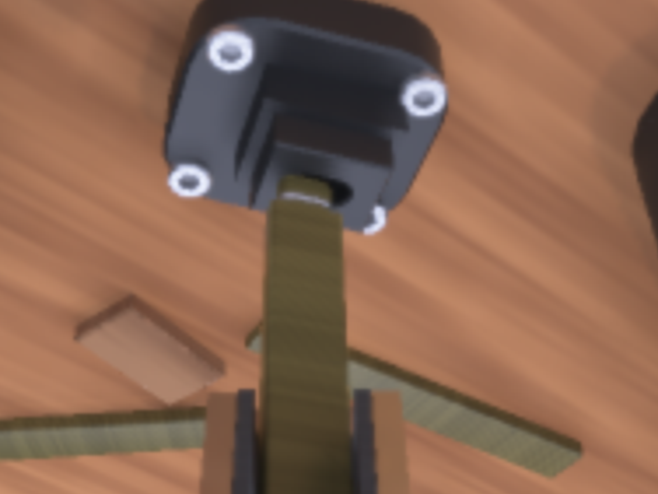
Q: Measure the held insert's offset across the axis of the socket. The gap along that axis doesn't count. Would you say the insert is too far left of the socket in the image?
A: Yes
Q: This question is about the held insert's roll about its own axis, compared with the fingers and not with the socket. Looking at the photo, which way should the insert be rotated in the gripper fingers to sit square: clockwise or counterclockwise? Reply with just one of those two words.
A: counterclockwise
